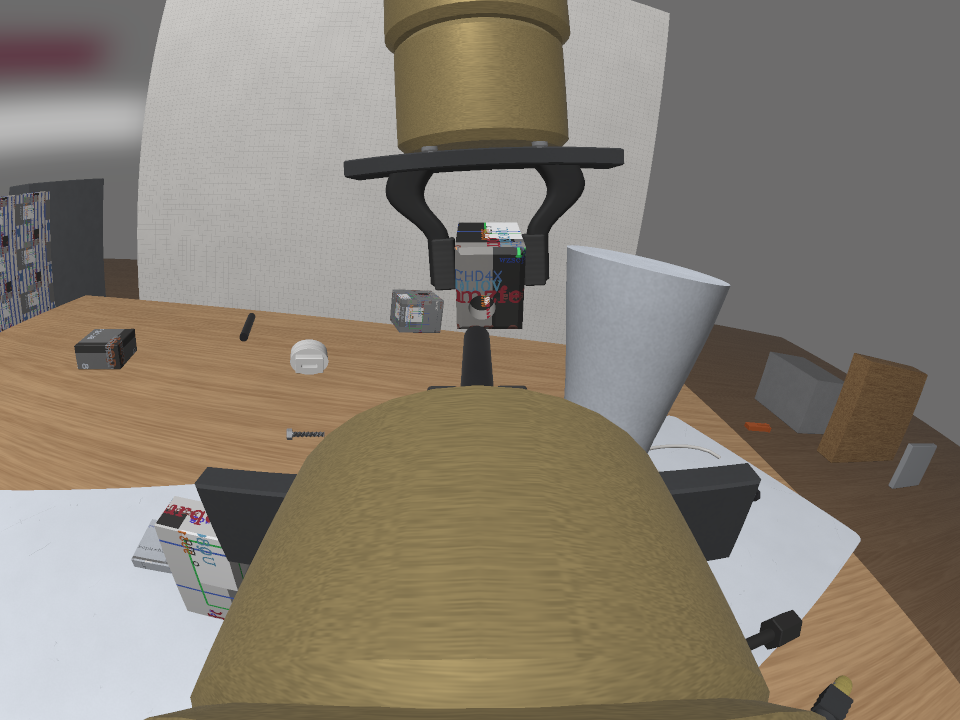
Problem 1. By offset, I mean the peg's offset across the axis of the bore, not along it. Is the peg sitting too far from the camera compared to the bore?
Yes

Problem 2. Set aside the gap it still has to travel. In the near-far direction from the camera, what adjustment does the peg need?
Move it nearer the camera.

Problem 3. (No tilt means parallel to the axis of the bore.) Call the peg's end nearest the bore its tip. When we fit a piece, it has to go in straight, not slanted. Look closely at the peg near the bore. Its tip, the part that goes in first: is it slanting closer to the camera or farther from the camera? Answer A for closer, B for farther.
B

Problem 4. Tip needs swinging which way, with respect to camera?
Toward the camera.

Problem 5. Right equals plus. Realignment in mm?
2.0 mm
